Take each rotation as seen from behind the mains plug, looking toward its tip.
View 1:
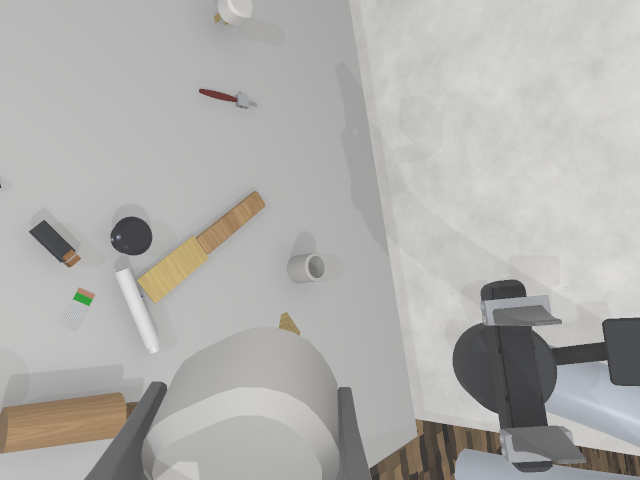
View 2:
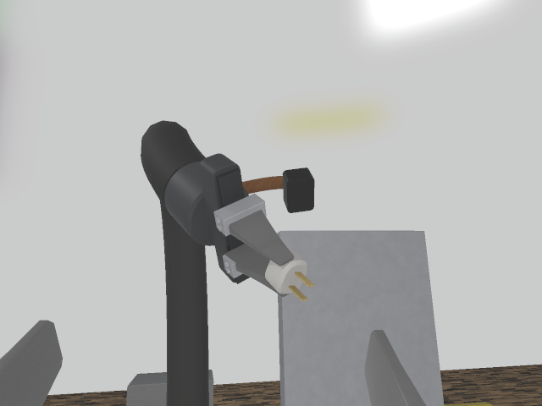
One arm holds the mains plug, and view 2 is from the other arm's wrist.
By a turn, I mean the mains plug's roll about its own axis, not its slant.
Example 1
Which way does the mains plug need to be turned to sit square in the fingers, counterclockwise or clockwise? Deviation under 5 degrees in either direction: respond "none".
clockwise

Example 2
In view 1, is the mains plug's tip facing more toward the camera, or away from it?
away

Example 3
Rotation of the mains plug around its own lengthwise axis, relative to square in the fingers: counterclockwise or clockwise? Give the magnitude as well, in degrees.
31 degrees counterclockwise
